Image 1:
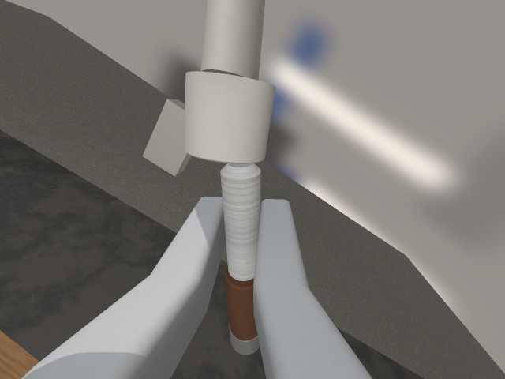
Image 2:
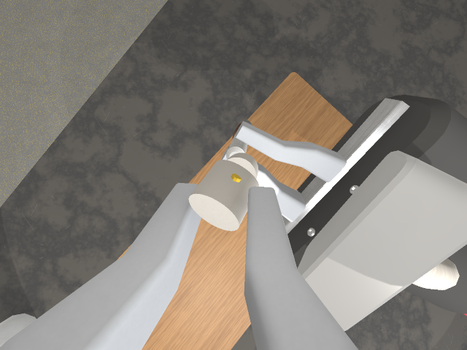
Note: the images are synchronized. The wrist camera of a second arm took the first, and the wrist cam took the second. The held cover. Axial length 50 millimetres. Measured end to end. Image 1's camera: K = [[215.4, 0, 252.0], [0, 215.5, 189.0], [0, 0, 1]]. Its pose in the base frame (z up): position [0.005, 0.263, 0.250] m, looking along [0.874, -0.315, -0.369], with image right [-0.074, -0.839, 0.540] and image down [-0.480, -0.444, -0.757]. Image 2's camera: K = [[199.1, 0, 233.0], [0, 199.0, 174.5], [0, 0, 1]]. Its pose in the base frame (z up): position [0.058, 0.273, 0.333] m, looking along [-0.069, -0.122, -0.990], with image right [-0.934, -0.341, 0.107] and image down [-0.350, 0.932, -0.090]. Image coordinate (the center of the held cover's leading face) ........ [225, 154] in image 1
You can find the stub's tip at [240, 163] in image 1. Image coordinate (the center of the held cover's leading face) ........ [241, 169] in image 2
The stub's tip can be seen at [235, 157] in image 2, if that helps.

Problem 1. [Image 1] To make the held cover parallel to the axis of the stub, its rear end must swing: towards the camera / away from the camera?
towards

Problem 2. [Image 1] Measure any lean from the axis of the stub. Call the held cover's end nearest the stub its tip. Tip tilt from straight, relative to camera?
6.9° toward the camera.

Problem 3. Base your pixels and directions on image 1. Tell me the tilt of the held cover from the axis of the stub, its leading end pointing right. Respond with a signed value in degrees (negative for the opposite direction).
-8.5

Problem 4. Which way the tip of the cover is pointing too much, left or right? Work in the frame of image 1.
It points too much to the left.

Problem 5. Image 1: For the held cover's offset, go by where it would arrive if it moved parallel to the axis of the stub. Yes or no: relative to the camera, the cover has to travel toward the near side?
No
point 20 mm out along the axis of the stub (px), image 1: [237, 67]
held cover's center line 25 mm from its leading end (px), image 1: [238, 10]
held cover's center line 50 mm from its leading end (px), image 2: [213, 212]
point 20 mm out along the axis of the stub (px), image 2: [229, 173]
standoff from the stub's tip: 4.0 mm
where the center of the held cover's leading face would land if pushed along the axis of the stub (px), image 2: [242, 166]
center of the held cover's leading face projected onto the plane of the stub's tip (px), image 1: [226, 171]

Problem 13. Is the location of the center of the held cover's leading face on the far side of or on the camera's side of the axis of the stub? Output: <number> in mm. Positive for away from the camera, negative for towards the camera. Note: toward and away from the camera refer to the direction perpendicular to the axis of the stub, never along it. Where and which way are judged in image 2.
3.8

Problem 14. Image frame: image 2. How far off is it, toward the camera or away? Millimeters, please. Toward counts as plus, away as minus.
-3.8 mm

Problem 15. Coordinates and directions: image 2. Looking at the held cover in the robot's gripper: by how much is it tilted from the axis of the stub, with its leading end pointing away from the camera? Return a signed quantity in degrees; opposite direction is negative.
9.2

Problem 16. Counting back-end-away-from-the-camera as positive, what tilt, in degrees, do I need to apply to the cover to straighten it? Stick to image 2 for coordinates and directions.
9.2 degrees

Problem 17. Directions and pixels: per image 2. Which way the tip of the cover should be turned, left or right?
It should be turned to the left.

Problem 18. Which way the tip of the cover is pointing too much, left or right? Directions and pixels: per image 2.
It points too much to the right.
